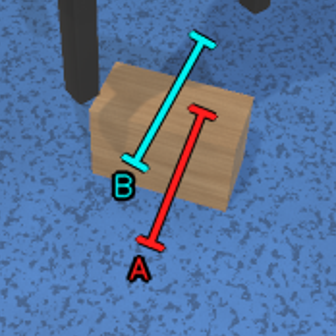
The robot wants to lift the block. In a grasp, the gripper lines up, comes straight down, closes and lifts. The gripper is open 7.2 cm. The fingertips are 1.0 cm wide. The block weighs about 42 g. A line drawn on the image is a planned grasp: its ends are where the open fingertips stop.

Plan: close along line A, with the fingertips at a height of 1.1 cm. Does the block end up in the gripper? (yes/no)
yes
